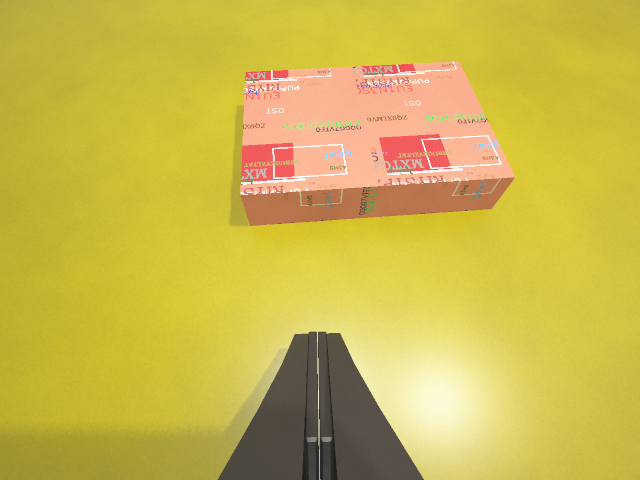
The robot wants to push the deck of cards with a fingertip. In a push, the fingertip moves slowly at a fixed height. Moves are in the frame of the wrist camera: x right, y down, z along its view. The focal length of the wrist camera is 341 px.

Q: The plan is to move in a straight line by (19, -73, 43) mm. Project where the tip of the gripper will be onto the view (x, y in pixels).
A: (365, 134)

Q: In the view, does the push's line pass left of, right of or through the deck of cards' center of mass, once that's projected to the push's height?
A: Through it

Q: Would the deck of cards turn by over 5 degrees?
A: No
